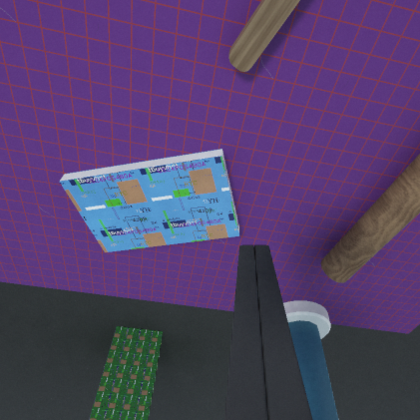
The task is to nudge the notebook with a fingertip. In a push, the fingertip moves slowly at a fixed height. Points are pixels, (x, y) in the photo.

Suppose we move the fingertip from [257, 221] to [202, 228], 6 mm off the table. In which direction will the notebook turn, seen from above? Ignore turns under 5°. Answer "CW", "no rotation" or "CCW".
CW
